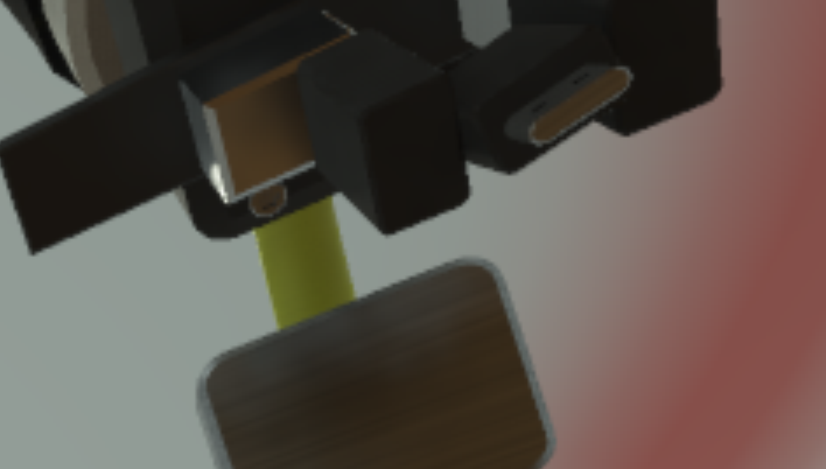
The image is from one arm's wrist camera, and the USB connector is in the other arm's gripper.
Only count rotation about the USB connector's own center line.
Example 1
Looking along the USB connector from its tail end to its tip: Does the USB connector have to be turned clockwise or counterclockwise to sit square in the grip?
Counterclockwise
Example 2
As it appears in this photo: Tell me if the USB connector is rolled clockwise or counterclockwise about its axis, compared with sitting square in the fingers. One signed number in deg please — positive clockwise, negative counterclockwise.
-15
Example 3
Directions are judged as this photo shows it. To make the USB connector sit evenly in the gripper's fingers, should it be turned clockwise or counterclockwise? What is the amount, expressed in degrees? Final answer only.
Clockwise, 15°
